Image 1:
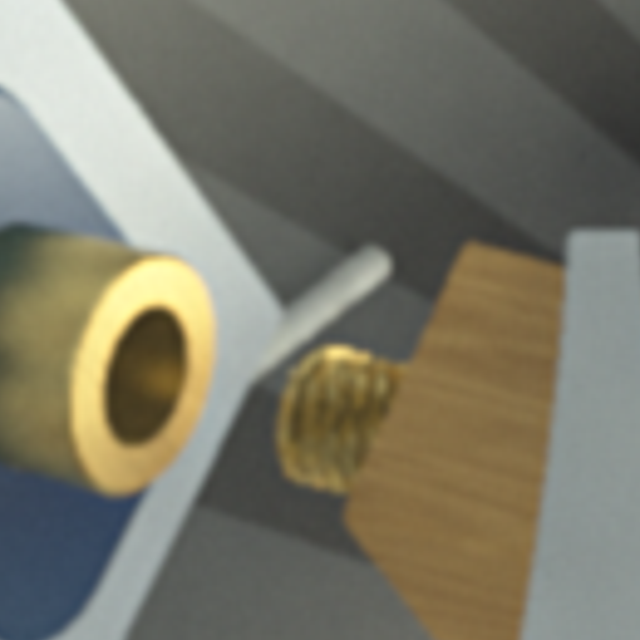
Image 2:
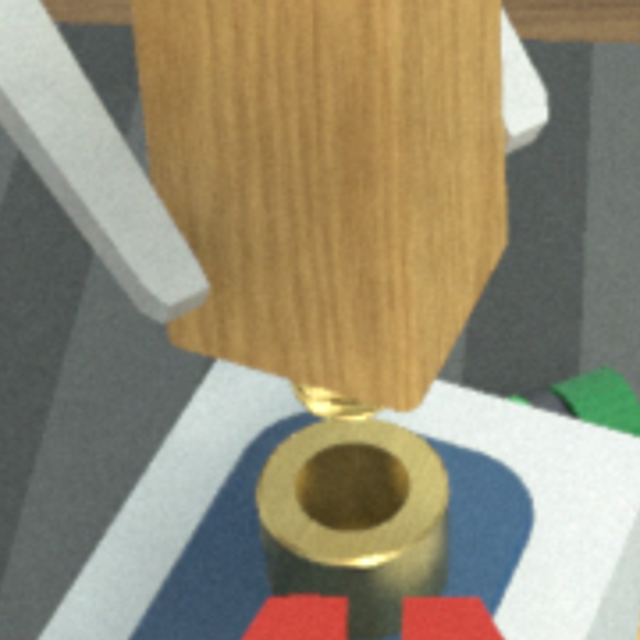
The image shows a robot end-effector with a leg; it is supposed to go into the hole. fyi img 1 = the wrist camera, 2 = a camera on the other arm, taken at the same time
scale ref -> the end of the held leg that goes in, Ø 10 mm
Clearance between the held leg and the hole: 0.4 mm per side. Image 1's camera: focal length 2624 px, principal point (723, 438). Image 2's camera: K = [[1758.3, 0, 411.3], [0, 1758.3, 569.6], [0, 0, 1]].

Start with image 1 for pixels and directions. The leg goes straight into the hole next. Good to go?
Yes. It's lined up and straight, so push it straight in.
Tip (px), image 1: (311, 413)
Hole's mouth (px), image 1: (146, 375)
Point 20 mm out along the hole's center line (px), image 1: (384, 434)
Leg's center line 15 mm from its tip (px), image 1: (499, 459)
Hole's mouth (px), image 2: (352, 486)
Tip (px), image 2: (347, 381)
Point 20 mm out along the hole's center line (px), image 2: (341, 335)
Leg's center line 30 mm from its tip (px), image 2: (328, 105)
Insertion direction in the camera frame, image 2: [0.02, 0.60, 0.80]
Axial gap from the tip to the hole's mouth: 14.1 mm
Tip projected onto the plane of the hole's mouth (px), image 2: (355, 484)
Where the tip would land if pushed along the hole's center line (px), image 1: (146, 372)
